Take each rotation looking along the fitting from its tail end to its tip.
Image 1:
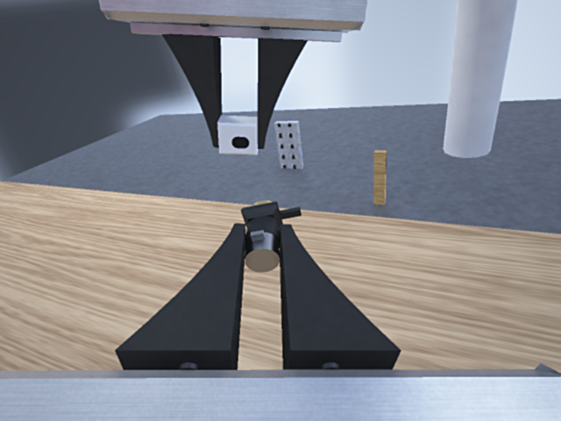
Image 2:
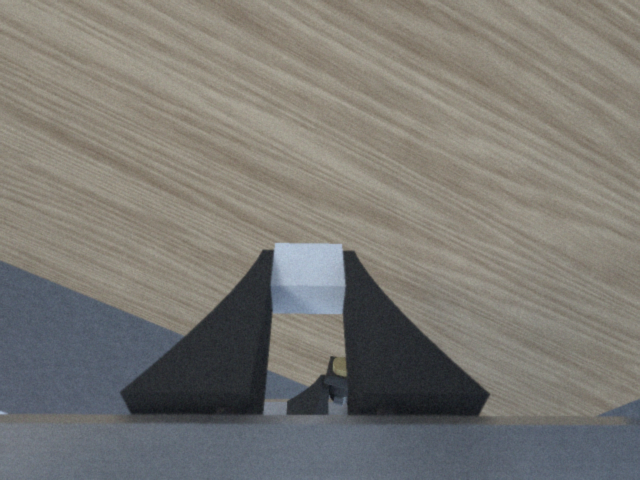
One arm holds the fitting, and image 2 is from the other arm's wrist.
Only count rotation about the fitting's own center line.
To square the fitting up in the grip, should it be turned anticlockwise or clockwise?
Clockwise

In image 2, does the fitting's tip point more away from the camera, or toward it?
Toward
